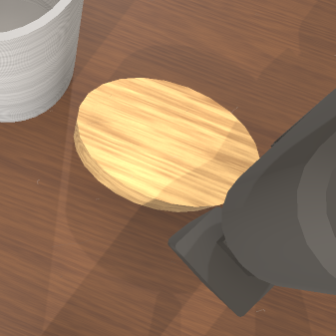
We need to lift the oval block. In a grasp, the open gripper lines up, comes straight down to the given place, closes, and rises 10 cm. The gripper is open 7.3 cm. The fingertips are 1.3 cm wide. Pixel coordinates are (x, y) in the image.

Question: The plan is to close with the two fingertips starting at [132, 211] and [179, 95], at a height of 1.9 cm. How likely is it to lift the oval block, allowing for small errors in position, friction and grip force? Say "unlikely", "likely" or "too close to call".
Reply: too close to call
